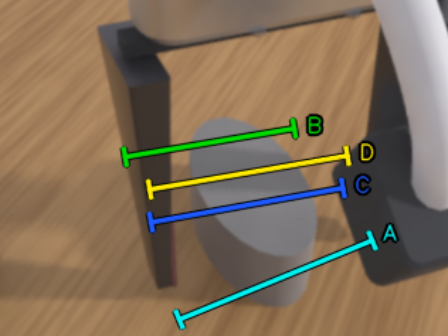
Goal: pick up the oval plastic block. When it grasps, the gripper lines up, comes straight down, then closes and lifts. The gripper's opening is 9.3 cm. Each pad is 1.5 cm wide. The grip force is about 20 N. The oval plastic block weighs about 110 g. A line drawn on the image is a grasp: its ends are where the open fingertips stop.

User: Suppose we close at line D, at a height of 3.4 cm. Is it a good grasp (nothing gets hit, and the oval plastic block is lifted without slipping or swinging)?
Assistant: No
